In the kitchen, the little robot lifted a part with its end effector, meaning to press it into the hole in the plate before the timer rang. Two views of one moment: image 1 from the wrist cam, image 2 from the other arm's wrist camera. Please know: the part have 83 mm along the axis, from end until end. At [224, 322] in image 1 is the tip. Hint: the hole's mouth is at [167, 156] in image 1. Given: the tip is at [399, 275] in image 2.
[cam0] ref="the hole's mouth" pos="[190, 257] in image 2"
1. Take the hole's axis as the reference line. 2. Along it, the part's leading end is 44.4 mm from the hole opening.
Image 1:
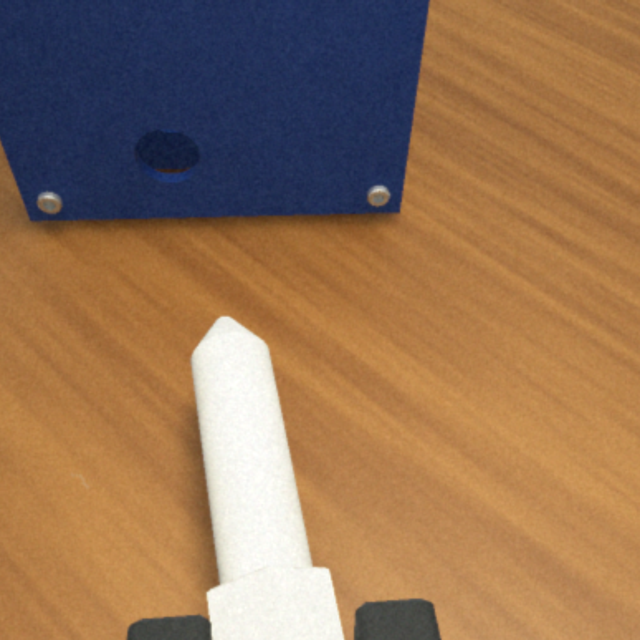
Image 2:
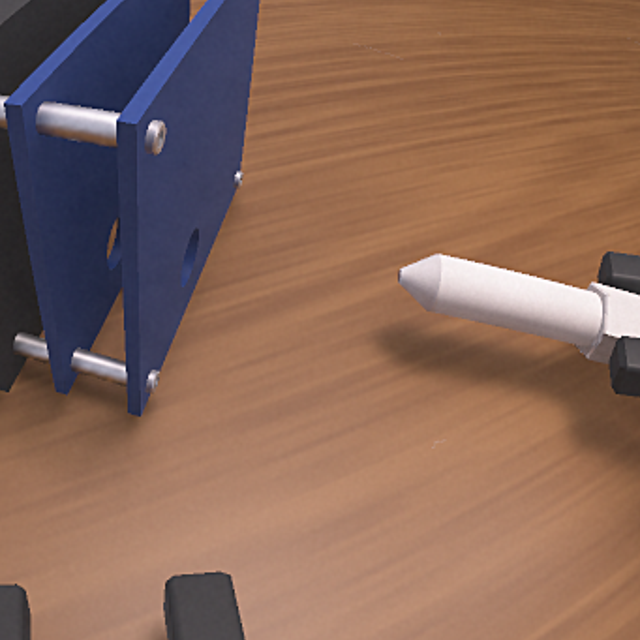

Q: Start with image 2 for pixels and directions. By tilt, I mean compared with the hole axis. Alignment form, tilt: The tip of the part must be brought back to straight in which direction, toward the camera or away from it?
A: The tip must be brought back 5.0° away from the camera.
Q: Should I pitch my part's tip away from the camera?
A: Yes.
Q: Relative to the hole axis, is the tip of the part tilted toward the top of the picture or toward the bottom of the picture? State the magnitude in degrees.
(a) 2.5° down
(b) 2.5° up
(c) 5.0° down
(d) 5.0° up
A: c
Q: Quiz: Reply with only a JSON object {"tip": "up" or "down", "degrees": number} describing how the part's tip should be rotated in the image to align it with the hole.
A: {"tip": "up", "degrees": 5.0}
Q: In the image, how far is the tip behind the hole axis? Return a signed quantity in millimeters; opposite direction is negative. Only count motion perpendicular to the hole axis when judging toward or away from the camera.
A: 7.8
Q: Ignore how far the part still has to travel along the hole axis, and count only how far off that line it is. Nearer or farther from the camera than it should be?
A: farther
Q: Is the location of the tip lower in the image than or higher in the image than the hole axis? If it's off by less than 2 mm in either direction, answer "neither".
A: Higher
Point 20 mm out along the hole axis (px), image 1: [163, 226]
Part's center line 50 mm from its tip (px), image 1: [271, 603]
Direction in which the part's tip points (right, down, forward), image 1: [-0.22, -0.81, 0.55]
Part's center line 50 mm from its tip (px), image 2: [594, 321]
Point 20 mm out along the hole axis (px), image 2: [281, 281]
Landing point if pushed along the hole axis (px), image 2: [204, 222]
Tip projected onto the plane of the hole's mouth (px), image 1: [224, 153]
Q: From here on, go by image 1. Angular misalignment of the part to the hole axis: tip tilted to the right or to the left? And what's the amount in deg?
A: Left, 7.0°
